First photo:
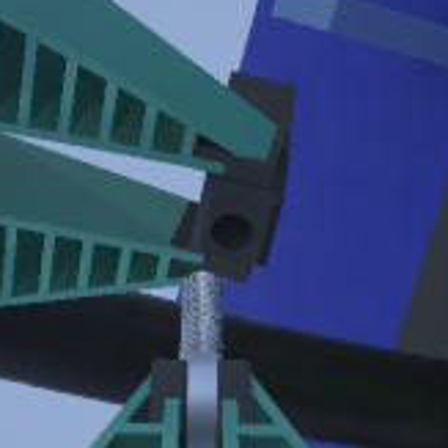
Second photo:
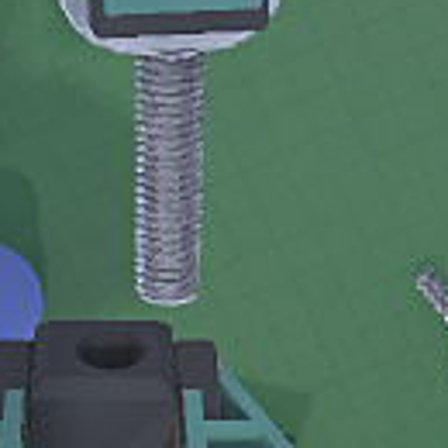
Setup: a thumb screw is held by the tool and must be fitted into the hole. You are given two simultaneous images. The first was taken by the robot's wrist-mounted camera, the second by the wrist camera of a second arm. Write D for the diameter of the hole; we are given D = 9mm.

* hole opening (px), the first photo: [232, 232]
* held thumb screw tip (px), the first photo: [202, 286]
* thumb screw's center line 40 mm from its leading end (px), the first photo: [200, 424]
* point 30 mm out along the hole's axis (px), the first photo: [216, 320]
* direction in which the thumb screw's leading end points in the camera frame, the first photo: [0.02, -0.59, 0.81]
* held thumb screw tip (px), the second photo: [168, 292]
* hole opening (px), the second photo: [111, 349]
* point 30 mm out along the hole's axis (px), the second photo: [112, 139]
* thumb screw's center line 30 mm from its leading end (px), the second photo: [169, 54]
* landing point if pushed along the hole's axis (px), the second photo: [165, 365]
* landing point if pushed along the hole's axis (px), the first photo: [209, 255]
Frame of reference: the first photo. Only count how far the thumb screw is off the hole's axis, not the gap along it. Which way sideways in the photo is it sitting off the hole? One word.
left
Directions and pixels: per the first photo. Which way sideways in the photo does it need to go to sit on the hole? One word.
right
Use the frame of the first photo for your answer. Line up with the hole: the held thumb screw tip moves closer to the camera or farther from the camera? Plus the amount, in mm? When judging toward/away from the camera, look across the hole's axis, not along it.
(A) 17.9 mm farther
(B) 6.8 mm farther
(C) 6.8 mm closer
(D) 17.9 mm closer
C
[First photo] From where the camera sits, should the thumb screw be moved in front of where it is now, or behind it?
in front
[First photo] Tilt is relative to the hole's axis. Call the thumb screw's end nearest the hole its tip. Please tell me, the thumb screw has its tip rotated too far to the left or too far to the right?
Too far to the left.
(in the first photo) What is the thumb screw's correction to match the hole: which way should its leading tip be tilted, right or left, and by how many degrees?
Right, 6.4 degrees
